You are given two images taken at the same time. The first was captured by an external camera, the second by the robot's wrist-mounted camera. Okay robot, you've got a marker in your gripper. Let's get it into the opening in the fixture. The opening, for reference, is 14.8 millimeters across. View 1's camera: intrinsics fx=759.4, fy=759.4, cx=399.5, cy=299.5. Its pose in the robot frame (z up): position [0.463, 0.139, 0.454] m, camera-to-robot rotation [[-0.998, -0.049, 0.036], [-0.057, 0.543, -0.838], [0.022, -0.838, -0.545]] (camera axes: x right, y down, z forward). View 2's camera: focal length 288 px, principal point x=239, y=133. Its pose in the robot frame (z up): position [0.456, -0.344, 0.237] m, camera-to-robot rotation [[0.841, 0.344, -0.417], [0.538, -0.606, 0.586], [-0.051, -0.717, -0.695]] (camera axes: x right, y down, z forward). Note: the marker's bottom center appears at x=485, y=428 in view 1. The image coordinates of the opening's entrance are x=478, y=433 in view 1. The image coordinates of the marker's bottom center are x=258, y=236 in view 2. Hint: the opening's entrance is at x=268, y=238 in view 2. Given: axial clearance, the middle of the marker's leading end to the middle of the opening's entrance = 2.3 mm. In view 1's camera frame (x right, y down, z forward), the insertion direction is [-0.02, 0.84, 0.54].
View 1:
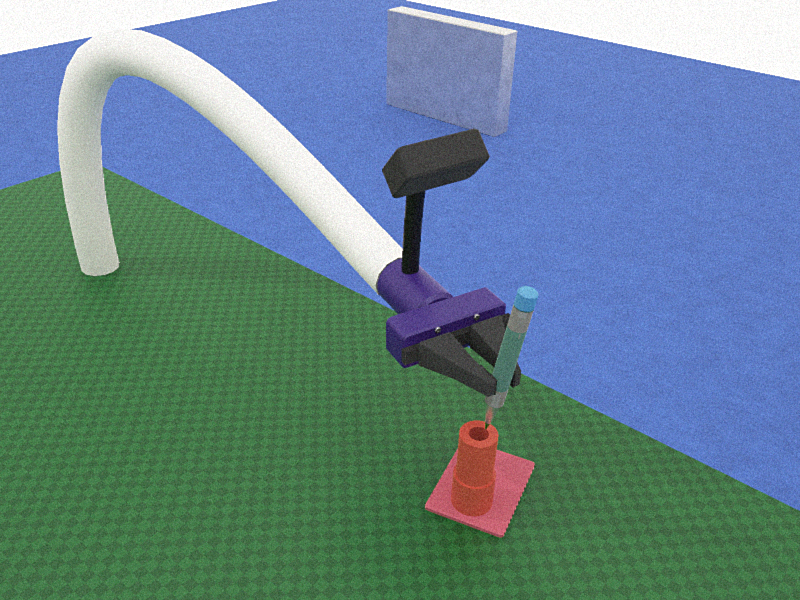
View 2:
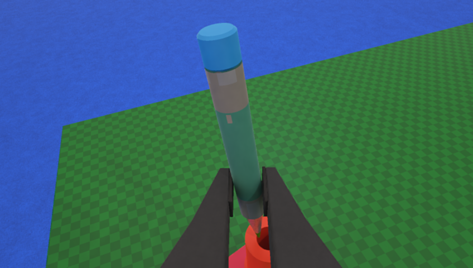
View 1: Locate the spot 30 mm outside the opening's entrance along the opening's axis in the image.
x=482, y=402
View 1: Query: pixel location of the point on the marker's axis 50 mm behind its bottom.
x=501, y=376
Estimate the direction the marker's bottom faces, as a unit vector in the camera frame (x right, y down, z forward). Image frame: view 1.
[-0.16, 0.81, 0.56]
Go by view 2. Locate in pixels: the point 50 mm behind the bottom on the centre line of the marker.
x=246, y=179
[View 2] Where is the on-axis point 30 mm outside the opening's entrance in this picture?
x=270, y=211
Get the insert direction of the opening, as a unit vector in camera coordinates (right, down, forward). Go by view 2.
[0.05, 0.72, 0.70]
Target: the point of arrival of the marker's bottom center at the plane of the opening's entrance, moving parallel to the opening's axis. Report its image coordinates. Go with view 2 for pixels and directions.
x=258, y=238
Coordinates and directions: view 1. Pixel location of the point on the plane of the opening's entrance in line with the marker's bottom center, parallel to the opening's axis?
x=485, y=431
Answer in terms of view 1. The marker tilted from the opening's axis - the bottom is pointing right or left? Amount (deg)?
Left, 8 degrees
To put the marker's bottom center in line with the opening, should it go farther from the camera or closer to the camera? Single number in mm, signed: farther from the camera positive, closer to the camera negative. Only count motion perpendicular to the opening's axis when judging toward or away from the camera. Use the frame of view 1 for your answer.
-4
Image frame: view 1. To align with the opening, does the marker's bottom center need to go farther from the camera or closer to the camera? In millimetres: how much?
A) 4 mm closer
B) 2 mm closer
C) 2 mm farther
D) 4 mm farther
A
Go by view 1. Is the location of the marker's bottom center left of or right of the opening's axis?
Right
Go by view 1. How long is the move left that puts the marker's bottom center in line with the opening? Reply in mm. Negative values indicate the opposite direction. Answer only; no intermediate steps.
5
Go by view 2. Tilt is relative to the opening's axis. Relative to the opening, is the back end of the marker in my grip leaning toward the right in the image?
No
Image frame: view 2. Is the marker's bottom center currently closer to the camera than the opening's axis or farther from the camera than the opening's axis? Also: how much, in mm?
Closer, 1 mm
